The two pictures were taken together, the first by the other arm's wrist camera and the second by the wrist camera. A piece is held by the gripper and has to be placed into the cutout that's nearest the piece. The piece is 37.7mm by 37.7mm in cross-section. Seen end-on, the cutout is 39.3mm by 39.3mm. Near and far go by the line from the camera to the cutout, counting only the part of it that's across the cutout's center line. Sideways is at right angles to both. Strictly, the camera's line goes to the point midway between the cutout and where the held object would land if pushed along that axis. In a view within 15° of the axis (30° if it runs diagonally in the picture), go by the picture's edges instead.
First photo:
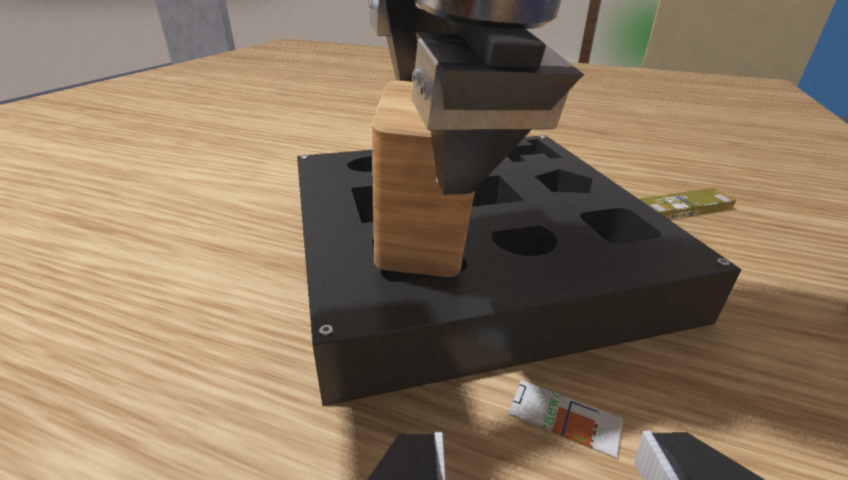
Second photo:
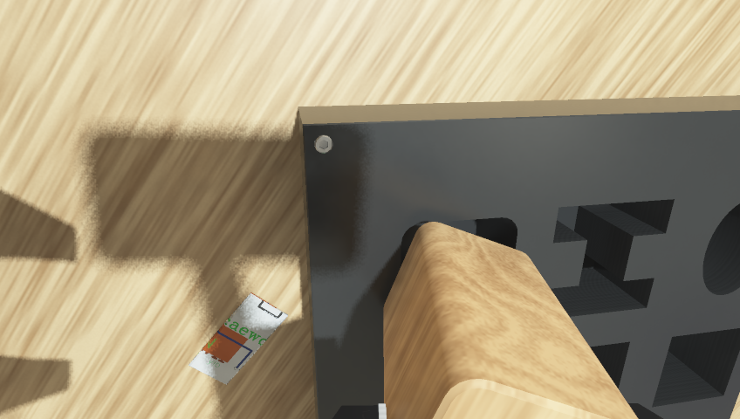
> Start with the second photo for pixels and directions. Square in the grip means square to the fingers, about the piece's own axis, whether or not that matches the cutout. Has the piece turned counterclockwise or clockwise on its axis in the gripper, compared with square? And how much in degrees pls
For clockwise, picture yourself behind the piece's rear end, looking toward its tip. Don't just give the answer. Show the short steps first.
Across its tip, its midline runs from (402, 269) to (506, 304)
Square in the fingers, that would run from (398, 285) to (511, 287)
So it's rolled about 20° clockwise
So: clockwise, 20 degrees

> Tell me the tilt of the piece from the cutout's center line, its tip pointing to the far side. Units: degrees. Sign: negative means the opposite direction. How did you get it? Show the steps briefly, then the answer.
Tip at (455, 286)
50 mm back along its center line: (491, 407)
If it were straight, that would be at (537, 405)
The difference has a component of 19.6 px to the near side
At about 3.32 px/mm, that's 19.6 / 3.32 = 5.9 mm
Its rear end leans asin(5.9 / 50) = 7° that way, so its tip points to the far side
So: 7

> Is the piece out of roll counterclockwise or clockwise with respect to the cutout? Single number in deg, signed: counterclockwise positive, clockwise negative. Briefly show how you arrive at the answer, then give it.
Across its tip, its midline runs from (402, 269) to (506, 304)
Matched to the cutout, that would run from (398, 286) to (511, 287)
So it's rolled about 20° clockwise
So: -20

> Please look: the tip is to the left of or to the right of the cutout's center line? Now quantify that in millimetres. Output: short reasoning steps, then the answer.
Tip at (455, 286), cutout at (457, 275)
Gap along the axis ≈ 6.7 mm
Pushed straight in, it lands at (447, 276)
Its miss has a component of 8.8 px left
Scale that way ≈ 3.03 px/mm
Offset = 8.8 / 3.03 = 2.9 mm
So: left, 2.9 mm
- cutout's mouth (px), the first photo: (417, 252)
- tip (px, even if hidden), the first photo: (420, 244)
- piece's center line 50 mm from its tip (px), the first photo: (428, 150)
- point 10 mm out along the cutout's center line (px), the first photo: (418, 234)
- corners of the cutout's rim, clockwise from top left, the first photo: (369, 236), (445, 226), (471, 270), (384, 283)
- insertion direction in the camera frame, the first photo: [-0.02, 0.84, 0.54]
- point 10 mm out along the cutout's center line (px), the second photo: (469, 290)
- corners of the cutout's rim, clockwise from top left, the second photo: (401, 224), (519, 216), (506, 319), (398, 331)
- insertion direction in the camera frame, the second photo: [-0.18, -0.35, 0.92]
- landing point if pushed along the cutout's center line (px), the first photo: (420, 256)
